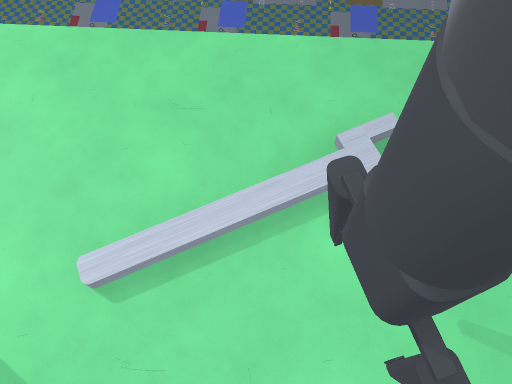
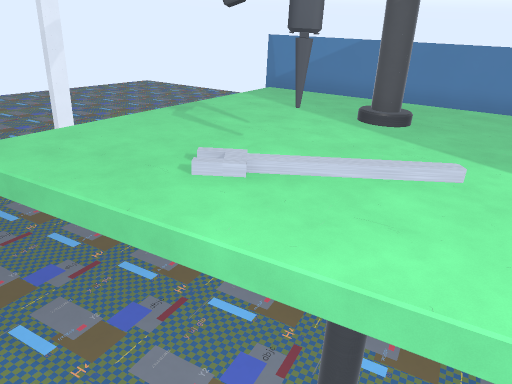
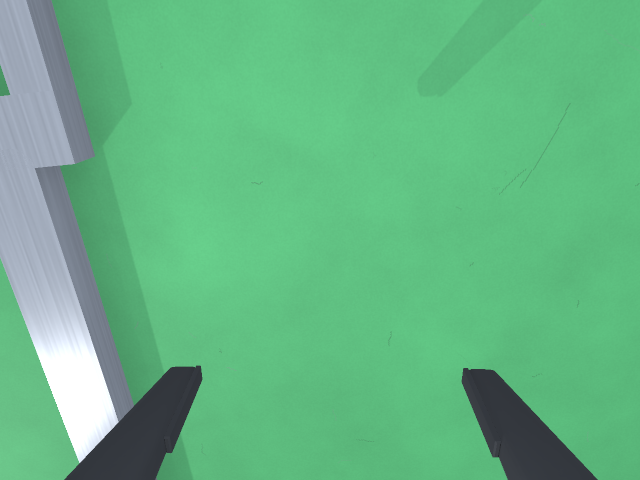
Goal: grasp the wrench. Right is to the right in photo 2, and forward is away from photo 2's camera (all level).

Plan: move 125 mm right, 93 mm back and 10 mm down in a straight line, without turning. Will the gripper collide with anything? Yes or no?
No
